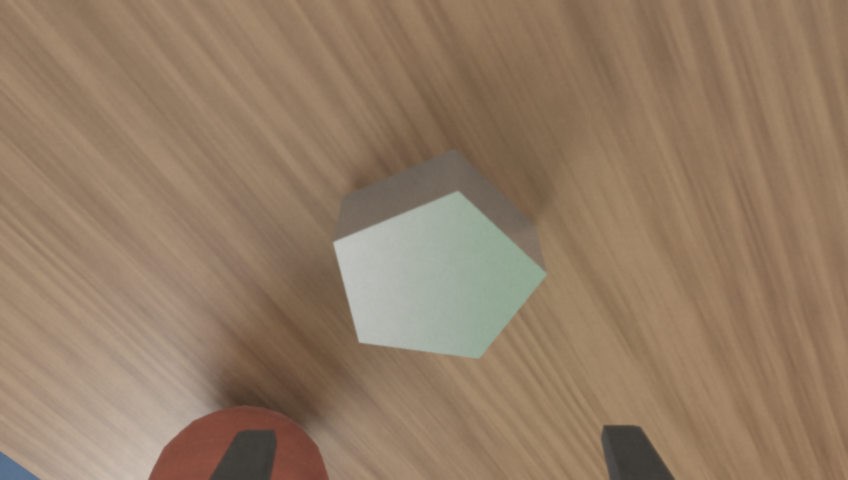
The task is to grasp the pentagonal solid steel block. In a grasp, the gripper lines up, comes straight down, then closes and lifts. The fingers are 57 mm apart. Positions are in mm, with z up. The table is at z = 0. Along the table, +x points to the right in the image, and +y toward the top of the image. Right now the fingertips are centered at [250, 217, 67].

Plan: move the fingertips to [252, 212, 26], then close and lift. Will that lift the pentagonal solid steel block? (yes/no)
no

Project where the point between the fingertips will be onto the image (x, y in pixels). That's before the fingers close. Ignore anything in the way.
[444, 305]

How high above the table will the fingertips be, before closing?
26 mm

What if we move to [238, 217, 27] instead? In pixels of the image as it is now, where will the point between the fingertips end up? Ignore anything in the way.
[385, 290]

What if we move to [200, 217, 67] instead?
[154, 432]

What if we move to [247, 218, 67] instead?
[423, 430]

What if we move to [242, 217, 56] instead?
[399, 384]
